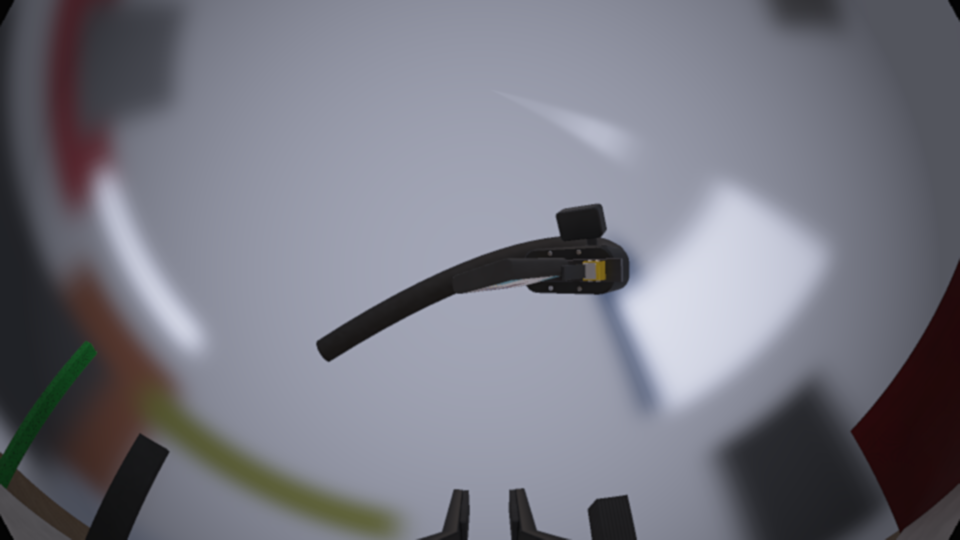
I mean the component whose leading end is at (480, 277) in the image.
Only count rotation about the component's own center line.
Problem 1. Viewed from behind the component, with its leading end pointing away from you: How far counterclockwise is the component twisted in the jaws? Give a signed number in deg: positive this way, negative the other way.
-13
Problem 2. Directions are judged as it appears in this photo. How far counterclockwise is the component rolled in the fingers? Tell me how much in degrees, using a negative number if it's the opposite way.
13
